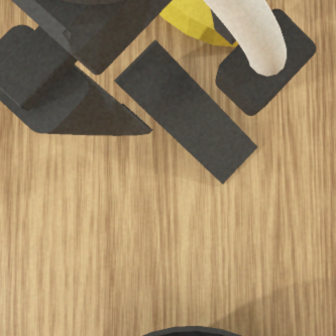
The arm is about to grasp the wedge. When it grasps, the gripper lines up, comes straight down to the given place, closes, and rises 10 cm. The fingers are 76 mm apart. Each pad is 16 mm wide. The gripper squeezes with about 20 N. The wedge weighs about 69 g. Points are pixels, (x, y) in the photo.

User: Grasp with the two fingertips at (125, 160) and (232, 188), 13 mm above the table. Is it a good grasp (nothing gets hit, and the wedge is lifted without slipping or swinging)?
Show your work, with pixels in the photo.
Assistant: Way in: clear.
Between the pads: nothing. They close 4 mm short of it.
Answer: No.
